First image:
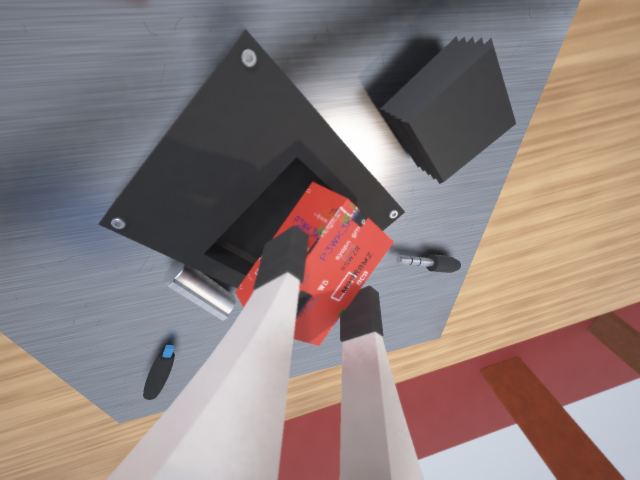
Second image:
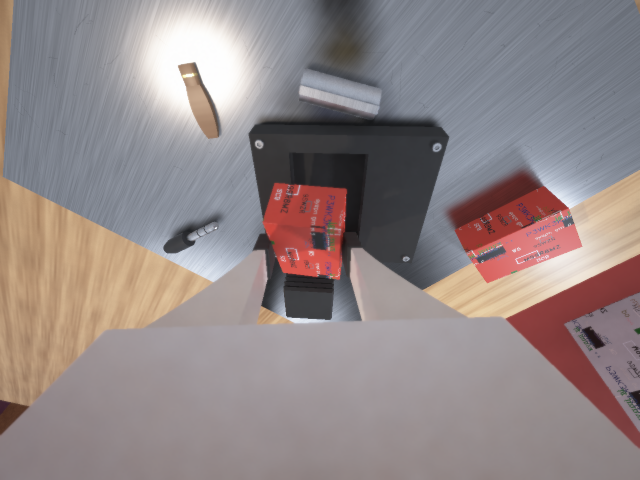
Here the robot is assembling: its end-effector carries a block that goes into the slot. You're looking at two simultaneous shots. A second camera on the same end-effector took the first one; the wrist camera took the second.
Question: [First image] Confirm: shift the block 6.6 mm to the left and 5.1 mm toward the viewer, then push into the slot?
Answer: No. Tilt the block's tail end 19 degrees to the left and 6 degrees away from the viewer, pivoting on its leading end. Then make that move, and slide it straight in.
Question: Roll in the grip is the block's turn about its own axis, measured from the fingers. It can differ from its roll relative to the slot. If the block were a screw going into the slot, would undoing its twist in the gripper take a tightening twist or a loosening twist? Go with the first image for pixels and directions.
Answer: It would take a tightening twist of 5 degrees.
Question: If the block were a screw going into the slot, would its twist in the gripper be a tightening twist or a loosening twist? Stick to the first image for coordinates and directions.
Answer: It would be a loosening twist of 5 degrees.
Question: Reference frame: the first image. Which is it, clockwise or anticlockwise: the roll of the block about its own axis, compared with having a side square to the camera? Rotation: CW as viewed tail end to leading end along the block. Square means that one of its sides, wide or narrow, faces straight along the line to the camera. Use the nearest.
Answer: Anticlockwise
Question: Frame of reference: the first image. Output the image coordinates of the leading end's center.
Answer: (302, 253)
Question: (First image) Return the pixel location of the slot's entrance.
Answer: (282, 233)
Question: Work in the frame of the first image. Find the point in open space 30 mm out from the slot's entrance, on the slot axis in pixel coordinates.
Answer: (292, 273)
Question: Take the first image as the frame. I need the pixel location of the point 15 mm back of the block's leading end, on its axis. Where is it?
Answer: (318, 268)
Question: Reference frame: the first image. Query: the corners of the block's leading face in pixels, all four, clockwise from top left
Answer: (312, 181), (358, 222), (293, 312), (234, 291)
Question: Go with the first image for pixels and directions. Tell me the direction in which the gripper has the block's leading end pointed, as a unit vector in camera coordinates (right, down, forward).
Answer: [-0.53, -0.40, 0.75]
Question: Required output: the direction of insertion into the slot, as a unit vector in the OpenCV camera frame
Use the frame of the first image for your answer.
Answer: [-0.24, -0.59, 0.77]
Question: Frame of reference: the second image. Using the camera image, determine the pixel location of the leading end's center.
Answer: (314, 218)
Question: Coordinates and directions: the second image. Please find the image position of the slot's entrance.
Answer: (327, 202)
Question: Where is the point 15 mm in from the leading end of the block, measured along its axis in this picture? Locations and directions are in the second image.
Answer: (309, 238)
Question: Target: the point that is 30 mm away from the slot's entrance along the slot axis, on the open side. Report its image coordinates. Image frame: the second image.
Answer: (325, 231)
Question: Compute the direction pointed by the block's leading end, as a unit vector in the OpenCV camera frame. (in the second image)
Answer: [0.15, -0.85, 0.50]
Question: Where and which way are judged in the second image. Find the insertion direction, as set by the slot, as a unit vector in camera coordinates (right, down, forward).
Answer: [0.05, -0.65, 0.76]
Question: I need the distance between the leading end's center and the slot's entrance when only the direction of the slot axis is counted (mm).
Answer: 13.6
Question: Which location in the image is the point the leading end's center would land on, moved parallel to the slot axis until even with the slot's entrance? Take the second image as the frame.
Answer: (315, 206)
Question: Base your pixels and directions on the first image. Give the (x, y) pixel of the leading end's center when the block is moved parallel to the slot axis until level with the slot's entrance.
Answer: (297, 237)
